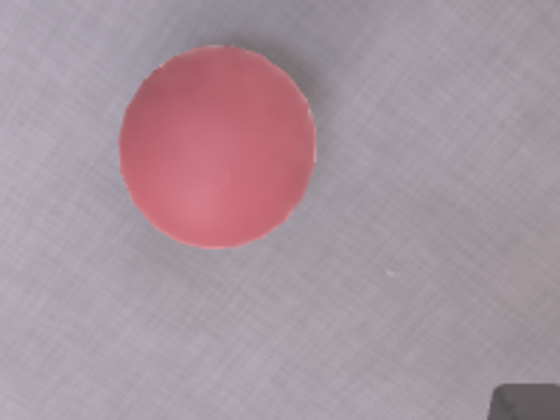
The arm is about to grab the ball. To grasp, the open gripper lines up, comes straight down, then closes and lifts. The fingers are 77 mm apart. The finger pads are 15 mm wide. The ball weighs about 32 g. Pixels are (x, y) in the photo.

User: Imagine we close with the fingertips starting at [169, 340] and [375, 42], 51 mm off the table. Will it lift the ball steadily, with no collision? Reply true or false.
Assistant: false
